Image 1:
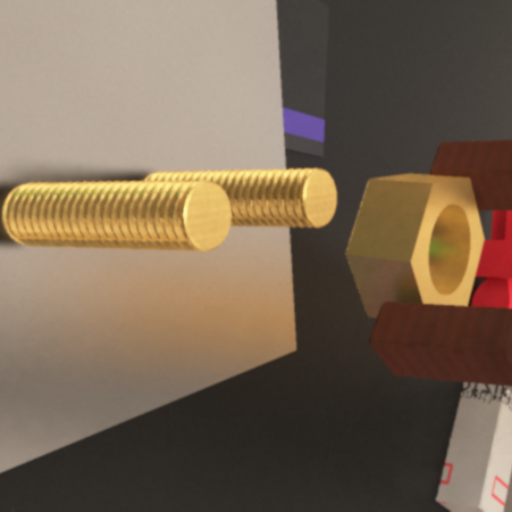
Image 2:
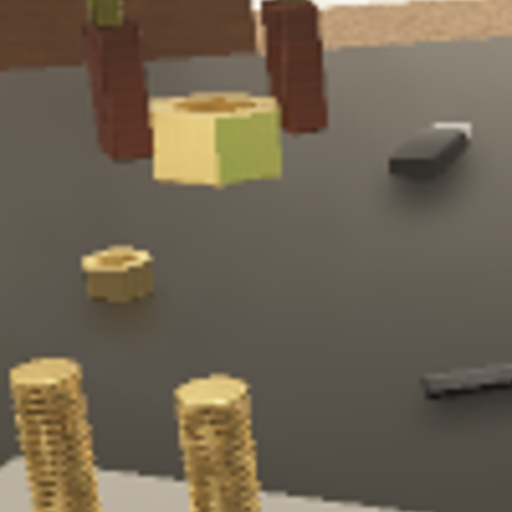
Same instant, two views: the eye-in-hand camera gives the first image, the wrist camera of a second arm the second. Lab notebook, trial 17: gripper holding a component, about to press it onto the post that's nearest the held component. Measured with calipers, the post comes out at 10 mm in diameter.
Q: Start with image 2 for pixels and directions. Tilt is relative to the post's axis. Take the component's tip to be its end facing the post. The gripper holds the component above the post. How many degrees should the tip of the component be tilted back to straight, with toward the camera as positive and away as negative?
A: -3°

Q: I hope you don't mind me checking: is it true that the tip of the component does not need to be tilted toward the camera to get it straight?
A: Yes

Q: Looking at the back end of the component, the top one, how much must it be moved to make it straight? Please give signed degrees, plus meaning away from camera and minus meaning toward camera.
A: -3°

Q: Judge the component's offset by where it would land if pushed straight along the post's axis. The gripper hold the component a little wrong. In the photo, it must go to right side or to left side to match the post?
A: Left side

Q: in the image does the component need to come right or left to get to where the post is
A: left

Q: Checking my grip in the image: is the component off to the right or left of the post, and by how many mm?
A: Right, 4.4 mm

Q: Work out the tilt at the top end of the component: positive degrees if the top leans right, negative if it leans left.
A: +3°

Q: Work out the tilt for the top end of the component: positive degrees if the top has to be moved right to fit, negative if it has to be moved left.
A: -3°
